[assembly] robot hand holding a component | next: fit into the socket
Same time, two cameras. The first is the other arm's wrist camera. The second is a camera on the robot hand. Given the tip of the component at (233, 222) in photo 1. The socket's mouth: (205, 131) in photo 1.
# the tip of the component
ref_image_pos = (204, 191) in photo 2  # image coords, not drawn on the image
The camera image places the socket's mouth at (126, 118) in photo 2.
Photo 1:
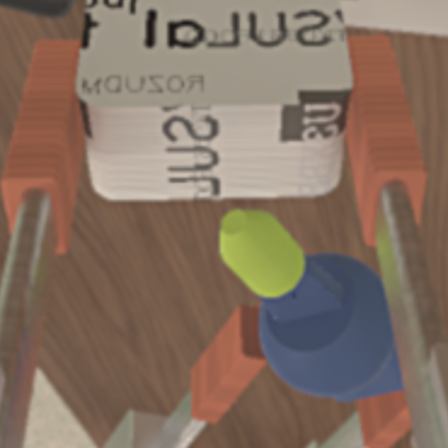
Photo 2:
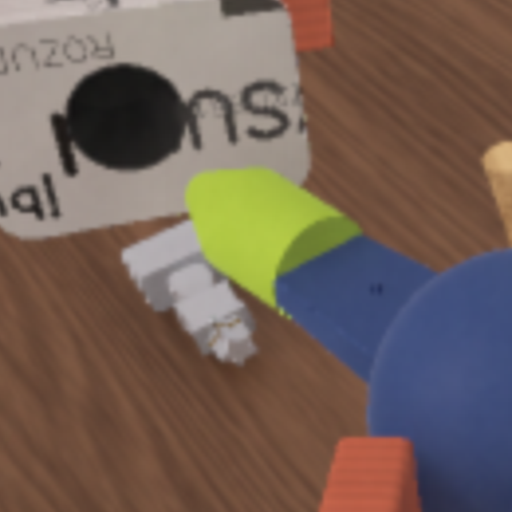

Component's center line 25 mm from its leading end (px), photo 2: (322, 270)
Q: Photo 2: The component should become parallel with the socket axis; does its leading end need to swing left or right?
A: Right
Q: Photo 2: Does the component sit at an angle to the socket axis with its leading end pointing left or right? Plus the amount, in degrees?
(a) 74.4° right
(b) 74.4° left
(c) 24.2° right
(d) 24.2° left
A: d
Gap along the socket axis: 29.6 mm
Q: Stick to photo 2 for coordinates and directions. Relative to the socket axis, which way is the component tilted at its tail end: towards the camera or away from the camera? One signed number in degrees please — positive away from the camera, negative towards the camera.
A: 9.1
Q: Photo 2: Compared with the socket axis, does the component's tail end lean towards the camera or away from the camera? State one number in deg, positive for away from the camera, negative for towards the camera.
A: 9.1
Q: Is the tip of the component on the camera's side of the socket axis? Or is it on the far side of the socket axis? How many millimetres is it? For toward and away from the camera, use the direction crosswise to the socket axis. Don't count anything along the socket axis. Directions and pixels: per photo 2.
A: Camera's side, 1.2 mm
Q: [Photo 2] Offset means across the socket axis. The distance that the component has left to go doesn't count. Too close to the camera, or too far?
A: Too close.
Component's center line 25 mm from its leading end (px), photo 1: (275, 267)
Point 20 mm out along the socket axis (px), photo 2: (151, 180)
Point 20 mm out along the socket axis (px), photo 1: (207, 190)
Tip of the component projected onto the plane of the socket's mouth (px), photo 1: (234, 138)
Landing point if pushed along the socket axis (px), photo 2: (164, 99)
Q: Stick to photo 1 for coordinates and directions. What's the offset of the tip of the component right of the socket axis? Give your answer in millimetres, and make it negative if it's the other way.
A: 6.0
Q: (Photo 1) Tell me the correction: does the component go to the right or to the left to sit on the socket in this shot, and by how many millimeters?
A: To the left, 6.0 millimeters
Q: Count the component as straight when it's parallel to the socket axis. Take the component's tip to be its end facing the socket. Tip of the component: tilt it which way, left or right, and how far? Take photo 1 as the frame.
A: 25.3° to the right
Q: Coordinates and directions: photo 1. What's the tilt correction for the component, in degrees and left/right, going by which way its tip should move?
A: 25.3° right
